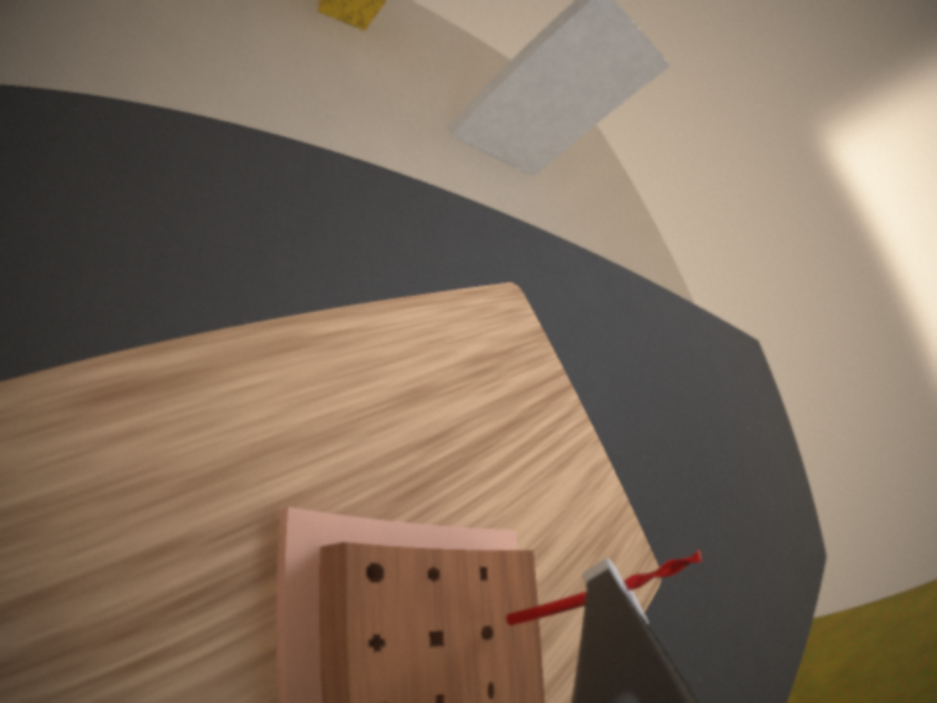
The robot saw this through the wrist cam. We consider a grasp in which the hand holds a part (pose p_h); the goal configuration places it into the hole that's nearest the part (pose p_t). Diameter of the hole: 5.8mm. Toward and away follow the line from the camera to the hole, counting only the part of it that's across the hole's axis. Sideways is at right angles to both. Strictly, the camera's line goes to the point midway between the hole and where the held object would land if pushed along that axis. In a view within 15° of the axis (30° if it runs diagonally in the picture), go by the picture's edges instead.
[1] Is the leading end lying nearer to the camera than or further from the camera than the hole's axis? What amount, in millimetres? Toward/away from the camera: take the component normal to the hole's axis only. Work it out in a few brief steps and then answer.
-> Leading end at (508, 619), hole at (487, 633)
Gap along the axis ≈ 6.6 mm
Pushed straight in, it lands at (496, 619)
Its miss has a component of 8.2 px further from the camera
Scale that way ≈ 2.15 px/mm
Offset = 8.2 / 2.15 = 3.8 mm
=> Further, 3.8 mm

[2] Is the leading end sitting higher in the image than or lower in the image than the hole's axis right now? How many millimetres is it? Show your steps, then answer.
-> Leading end at (508, 619), hole at (487, 633)
Gap along the axis ≈ 6.6 mm
Pushed straight in, it lands at (496, 619)
Its miss has a component of 13.5 px toward the top of the picture
Scale that way ≈ 2.7 px/mm
Offset = 13.5 / 2.7 = 5.0 mm
=> Higher, 5.0 mm

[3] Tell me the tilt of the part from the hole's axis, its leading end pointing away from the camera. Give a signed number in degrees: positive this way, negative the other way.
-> -9

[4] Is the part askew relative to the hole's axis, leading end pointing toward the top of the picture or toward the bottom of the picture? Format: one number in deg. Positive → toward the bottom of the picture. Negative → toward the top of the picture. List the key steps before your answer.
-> Leading end at (508, 619)
50 mm back along its center line: (643, 578)
If it were straight, that would be at (635, 612)
The difference has a component of 34.8 px toward the top of the picture
At about 3.4 px/mm, that's 34.8 / 3.4 = 10.2 mm
Its tail end leans asin(10.2 / 50) = 12° that way, so its leading end points toward the bottom of the picture
=> 12
